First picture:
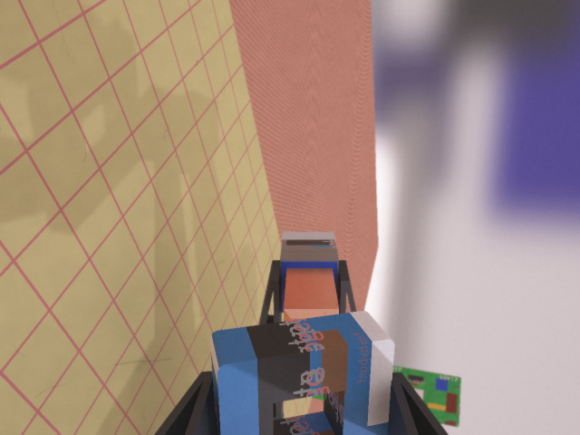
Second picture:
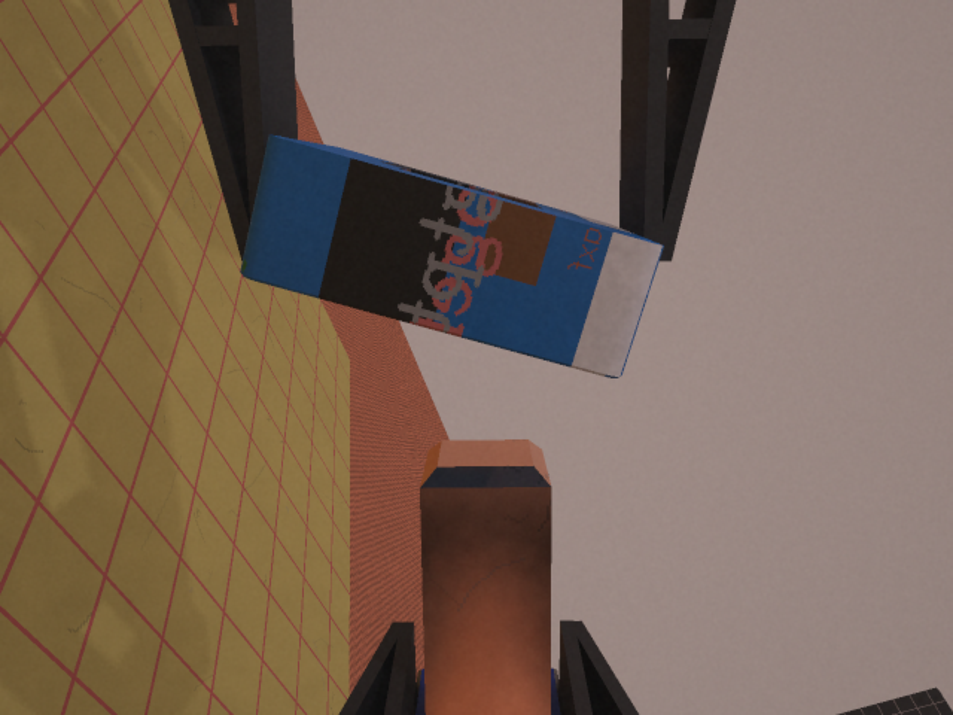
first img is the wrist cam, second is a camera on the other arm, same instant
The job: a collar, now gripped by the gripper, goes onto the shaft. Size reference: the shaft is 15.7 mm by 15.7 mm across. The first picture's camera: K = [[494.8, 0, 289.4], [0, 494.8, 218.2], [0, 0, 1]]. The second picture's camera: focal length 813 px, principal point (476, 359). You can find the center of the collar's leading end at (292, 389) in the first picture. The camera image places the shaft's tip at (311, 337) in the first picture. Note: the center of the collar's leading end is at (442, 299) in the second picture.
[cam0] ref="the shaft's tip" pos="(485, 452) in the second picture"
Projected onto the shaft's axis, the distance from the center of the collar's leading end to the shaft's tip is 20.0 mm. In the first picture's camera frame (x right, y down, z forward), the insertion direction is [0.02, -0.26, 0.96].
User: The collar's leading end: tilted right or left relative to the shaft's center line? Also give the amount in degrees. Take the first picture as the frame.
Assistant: Left, 16°
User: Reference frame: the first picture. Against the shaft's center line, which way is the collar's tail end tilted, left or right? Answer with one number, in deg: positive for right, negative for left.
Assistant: 16
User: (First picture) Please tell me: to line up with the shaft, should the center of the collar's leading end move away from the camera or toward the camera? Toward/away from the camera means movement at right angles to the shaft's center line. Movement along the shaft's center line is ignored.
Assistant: Toward
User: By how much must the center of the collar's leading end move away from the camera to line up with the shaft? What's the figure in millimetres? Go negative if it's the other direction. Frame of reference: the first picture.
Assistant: -3
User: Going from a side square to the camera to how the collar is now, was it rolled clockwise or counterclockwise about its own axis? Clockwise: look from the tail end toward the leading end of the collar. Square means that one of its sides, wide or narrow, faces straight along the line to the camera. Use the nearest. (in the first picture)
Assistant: Clockwise
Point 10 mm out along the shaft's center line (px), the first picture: (312, 356)
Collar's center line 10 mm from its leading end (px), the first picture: (304, 416)
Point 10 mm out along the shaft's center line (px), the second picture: (484, 375)
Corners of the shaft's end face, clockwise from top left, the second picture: (441, 440), (528, 439), (533, 465), (437, 466)
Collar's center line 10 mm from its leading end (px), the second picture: (464, 218)
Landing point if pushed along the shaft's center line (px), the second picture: (445, 460)
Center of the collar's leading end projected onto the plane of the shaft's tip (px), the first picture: (294, 347)
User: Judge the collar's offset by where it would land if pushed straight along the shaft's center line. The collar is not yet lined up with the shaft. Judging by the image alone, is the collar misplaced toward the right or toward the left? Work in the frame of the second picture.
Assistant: Toward the left
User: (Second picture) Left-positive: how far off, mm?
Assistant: 5 mm
